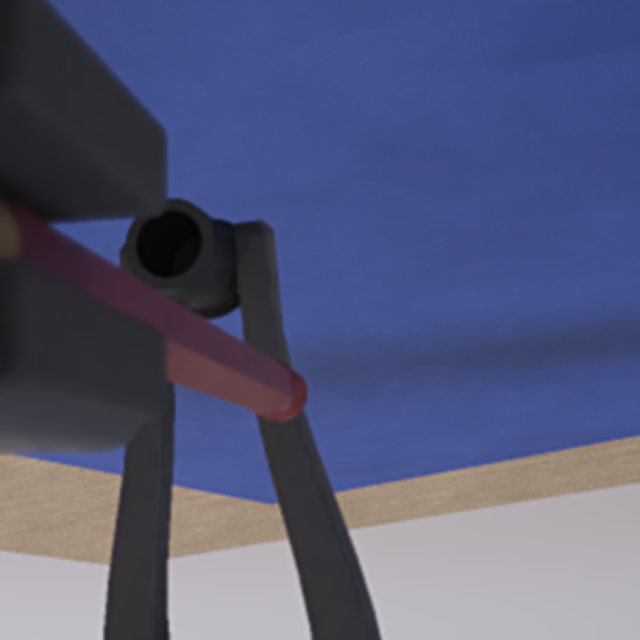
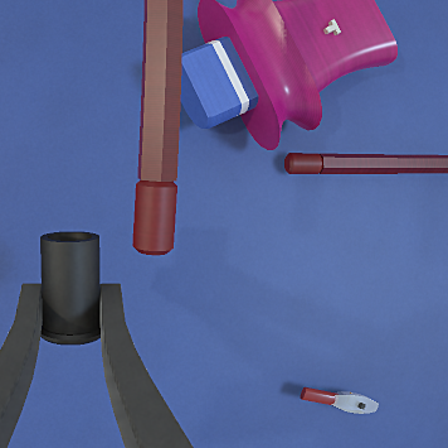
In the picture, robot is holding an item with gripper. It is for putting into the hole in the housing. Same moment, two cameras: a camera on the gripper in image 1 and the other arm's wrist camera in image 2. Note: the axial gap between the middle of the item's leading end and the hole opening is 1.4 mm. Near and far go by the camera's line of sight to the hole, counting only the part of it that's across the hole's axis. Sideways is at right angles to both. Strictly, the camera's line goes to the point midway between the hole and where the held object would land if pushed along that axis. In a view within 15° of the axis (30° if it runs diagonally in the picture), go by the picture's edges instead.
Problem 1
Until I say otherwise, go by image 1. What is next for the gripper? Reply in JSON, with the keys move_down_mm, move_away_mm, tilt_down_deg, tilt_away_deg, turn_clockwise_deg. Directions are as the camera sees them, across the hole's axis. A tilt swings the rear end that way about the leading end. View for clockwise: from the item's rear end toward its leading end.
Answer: {"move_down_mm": -11.2, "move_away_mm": 26.7, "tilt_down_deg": 1, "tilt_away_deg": 3, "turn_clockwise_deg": 0}
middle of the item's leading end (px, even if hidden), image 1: (281, 394)
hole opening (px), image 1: (168, 243)
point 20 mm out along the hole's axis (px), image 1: (127, 216)
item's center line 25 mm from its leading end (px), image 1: (252, 380)
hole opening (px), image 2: (69, 236)
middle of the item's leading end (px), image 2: (152, 251)
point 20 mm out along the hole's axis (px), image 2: (68, 149)
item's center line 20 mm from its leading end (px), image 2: (158, 144)
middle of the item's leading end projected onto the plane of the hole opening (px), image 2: (152, 259)
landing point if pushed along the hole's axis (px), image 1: (283, 395)

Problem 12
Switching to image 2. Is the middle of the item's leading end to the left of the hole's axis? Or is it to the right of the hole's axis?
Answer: right

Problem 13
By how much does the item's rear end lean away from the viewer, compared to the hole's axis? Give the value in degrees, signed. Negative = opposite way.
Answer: -1

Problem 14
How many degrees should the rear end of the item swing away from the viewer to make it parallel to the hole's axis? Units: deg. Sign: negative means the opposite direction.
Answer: 1
